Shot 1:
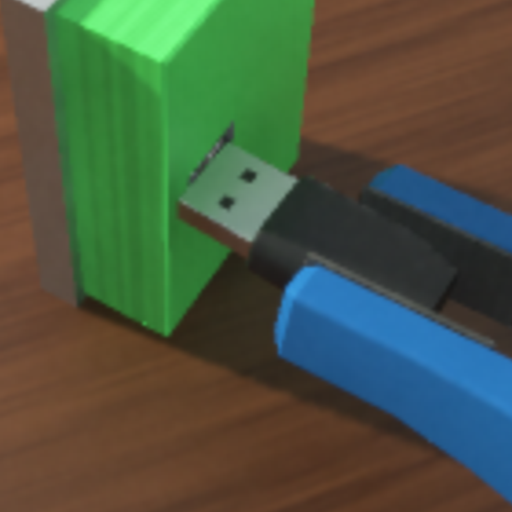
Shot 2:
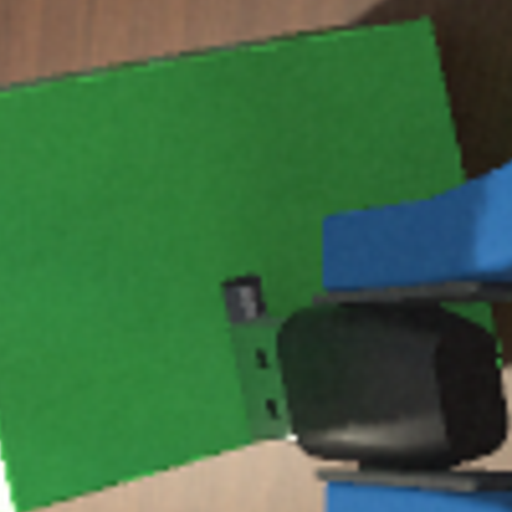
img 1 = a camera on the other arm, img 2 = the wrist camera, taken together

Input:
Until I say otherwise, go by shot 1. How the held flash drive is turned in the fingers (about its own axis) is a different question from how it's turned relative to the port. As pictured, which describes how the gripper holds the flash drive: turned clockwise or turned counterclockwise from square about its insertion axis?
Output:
It's held turned counterclockwise from square.

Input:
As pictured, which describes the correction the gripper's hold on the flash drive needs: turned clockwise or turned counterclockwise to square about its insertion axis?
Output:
It needs to be turned clockwise.

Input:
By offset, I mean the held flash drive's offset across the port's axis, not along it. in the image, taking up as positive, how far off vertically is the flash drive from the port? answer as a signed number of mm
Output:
-2.9 mm

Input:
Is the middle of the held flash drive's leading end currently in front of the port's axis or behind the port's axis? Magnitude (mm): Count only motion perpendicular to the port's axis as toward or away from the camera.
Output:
in front, 3.4 mm

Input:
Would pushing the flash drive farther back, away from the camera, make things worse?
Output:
No
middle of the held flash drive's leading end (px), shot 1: [201, 179]
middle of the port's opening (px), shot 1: [210, 159]
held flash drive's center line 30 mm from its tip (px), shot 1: [394, 287]
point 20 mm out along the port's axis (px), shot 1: [339, 222]
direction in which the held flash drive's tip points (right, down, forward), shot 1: [-0.82, -0.45, 0.35]
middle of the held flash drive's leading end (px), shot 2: [256, 376]
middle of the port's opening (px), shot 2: [251, 333]
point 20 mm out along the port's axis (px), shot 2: [355, 327]
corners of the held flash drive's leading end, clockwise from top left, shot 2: [226, 325], [262, 315], [284, 426], [249, 437]
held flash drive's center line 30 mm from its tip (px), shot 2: [429, 389]
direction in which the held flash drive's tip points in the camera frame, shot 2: [-0.54, -0.05, 0.84]
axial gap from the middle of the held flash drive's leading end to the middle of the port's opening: 1.2 mm
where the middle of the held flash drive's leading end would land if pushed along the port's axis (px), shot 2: [250, 376]
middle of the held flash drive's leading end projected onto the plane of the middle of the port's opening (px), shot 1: [194, 175]
